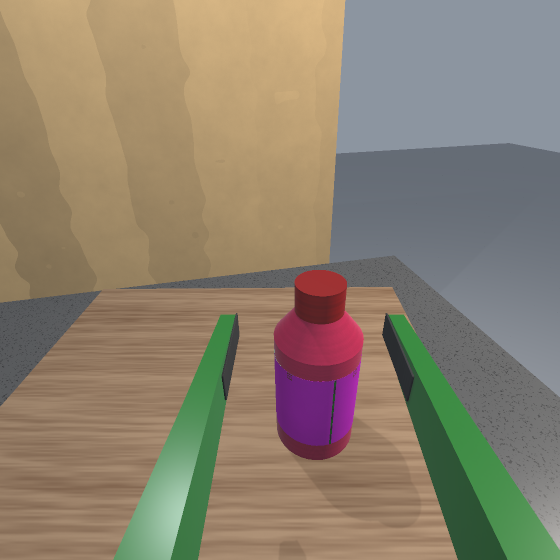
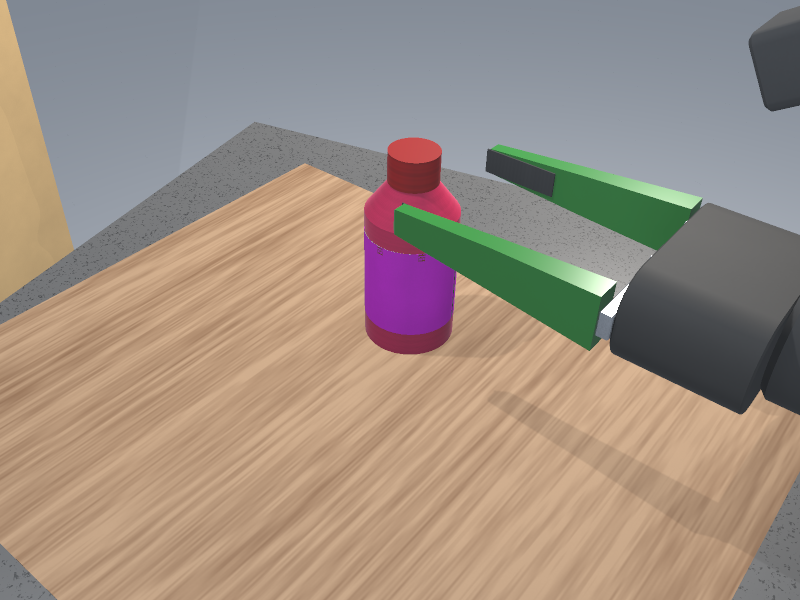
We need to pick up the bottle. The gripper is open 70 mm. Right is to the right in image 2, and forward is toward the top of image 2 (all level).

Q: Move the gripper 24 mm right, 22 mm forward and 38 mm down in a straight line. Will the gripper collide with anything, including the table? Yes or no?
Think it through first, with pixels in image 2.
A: Path of the gripper's tip: (446, 185) to (484, 227)
Height above the table: 109 mm to 70 mm
Nothing is in the way.
Answer: No
